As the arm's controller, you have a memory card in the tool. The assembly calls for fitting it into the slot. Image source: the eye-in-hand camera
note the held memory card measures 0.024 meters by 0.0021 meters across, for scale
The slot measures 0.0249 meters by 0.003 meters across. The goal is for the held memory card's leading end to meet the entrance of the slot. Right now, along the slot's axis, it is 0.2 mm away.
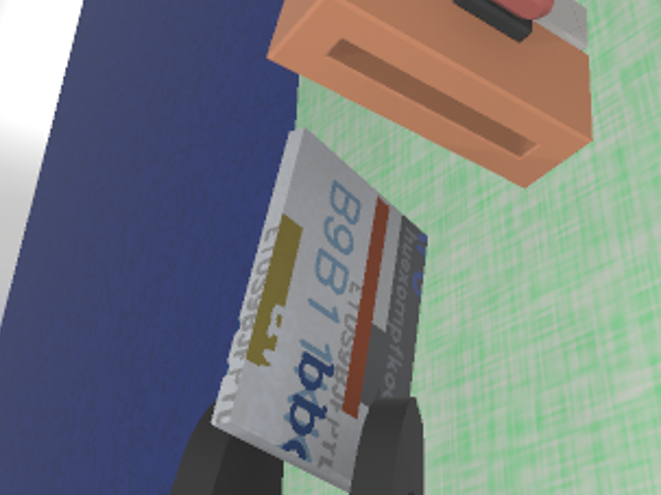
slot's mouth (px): [437, 103]
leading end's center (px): [363, 186]
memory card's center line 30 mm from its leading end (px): [316, 447]
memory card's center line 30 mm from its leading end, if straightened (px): [316, 447]
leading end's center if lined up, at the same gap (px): [437, 104]
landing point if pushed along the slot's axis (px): [364, 185]
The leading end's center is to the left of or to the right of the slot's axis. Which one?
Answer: left
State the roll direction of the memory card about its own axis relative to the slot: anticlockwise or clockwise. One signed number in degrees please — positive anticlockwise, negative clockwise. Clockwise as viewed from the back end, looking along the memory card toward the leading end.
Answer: -22
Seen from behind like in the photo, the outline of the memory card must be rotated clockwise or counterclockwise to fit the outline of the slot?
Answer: counterclockwise
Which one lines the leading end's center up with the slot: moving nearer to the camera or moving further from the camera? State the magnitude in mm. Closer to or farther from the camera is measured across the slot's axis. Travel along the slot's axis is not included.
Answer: nearer, 16 mm
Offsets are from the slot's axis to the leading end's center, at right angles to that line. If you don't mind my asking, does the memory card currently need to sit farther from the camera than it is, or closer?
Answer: closer
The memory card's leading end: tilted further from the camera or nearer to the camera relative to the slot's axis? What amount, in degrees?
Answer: 0 degrees
